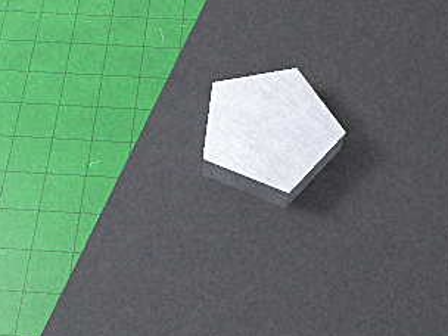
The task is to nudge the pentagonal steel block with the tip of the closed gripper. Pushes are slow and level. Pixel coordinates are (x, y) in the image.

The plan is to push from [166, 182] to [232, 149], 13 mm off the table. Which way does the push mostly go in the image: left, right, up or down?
right

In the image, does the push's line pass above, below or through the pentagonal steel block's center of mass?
Through it

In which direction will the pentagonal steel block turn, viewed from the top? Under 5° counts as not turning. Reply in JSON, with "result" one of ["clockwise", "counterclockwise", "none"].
{"result": "none"}
